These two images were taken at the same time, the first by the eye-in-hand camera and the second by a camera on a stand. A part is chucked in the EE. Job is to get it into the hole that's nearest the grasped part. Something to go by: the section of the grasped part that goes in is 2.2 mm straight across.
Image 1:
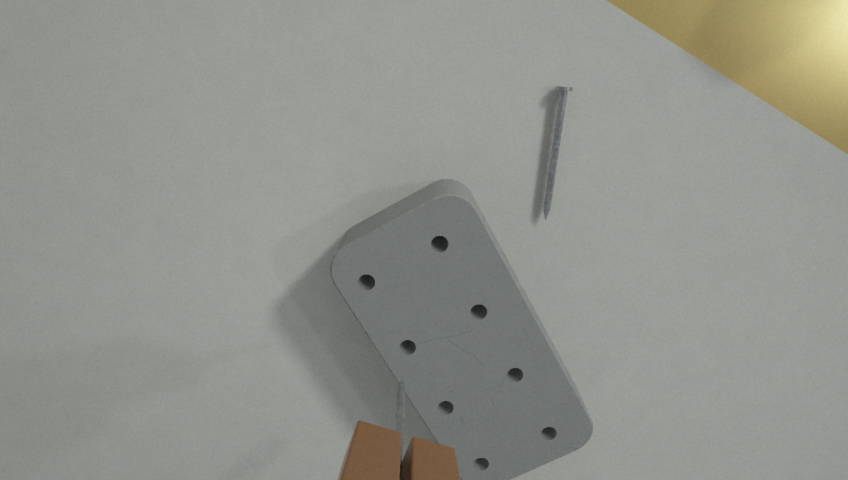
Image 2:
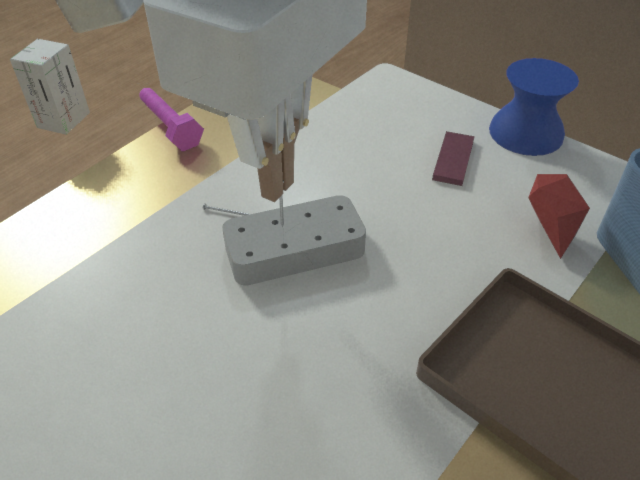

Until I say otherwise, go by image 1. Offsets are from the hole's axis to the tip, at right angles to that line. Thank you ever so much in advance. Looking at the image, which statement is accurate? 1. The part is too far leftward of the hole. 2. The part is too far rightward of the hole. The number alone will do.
1
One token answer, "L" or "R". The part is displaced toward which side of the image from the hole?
L
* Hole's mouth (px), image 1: (407, 347)
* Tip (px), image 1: (401, 380)
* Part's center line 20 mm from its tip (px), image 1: (399, 427)
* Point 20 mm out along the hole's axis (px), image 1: (405, 384)
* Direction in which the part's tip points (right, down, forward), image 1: [0.00, -0.31, 0.95]
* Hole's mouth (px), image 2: (284, 245)
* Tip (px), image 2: (282, 227)
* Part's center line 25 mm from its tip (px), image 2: (280, 198)
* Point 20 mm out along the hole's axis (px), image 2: (282, 224)
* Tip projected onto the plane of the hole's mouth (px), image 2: (283, 247)
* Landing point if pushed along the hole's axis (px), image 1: (404, 347)
